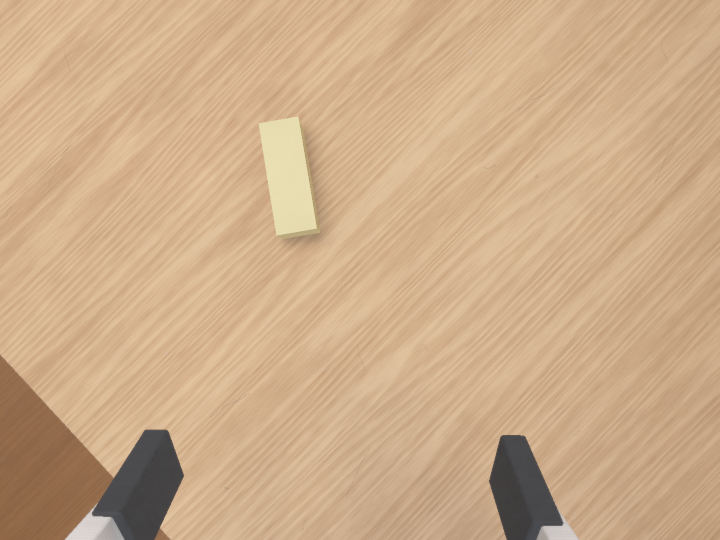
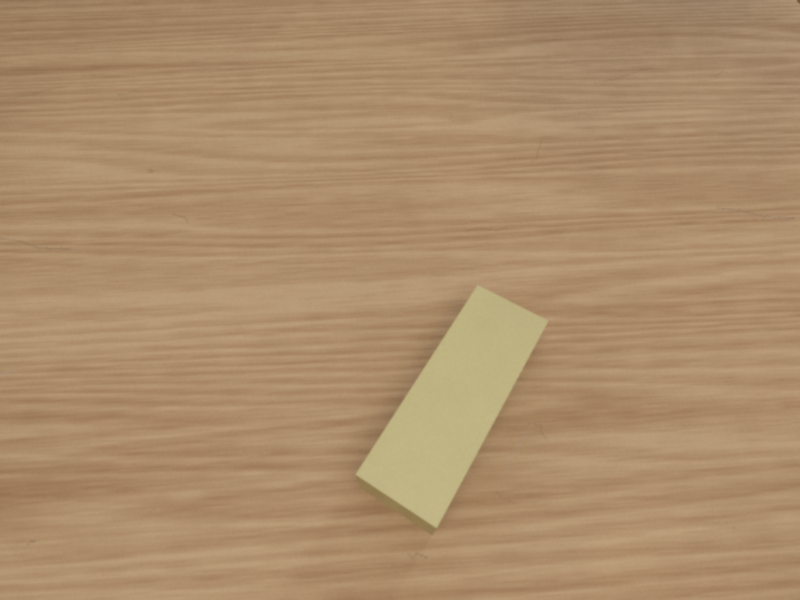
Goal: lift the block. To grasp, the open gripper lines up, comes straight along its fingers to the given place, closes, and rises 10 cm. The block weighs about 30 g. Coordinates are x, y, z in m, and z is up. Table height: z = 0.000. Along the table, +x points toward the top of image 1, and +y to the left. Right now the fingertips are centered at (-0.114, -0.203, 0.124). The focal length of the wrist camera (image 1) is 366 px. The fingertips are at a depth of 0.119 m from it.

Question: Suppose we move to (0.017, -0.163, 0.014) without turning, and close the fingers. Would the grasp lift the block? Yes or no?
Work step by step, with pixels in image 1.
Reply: Open fingertips: (209, 169) and (368, 169)
Their height above the table: 0.014 m
Way in: clear.
The fingers overlap it by 0.010 m from their tips.
Width at the pads: 0.029 m
Once gripped, the pads press on it about 10° from head-on.
Weight: about 30 g
Center of mass: (290, 179)
The pads can hold that.
Answer: Yes
